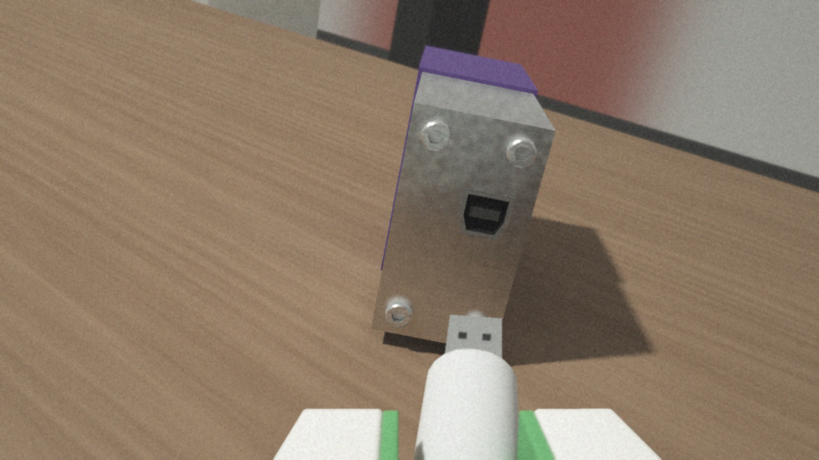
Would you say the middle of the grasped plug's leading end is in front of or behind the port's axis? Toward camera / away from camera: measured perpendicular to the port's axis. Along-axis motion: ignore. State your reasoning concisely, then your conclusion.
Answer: Tip at [474, 335], port at [484, 215]
Gap along the axis ≈ 38.8 mm
Pushed straight in, it lands at [468, 239]
Its miss has a component of 22.1 px away from the viewer
Scale that way ≈ 4.39 px/mm
Offset = 22.1 / 4.39 = 5.0 mm
So: behind

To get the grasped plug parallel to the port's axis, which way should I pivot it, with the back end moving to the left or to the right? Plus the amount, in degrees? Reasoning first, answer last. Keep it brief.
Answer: Tip at [474, 335]
20 mm back along its center line: [469, 421]
If it were straight, that would be at [479, 416]
The difference has a component of 10.9 px to the left
At about 7.72 px/mm, that's 10.9 / 7.72 = 1.4 mm
Its back end leans asin(1.4 / 20) = 4° that way, so its tip points to the right
So: right, 4°

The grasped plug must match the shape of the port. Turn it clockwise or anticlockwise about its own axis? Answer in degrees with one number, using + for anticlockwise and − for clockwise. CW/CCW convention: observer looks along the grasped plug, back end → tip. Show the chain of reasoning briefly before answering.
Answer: Across its tip, its midline runs from [449, 333] to [500, 337]
Matched to the port, that would run from [449, 329] to [499, 340]
So it's rolled about 10° anticlockwise
So: -10

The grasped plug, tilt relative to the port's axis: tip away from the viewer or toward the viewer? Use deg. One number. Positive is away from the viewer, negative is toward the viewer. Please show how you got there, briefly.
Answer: Tip at [474, 335]
20 mm back along its center line: [469, 421]
If it were straight, that would be at [479, 416]
The difference has a component of 4.8 px away from the viewer
At about 6.28 px/mm, that's 4.8 / 6.28 = 0.8 mm
Its back end leans asin(0.8 / 20) = 2° that way, so its tip points toward the viewer
So: -2
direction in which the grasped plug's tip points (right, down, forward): [0.13, -0.42, 0.90]
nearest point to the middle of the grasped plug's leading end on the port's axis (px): [495, 305]
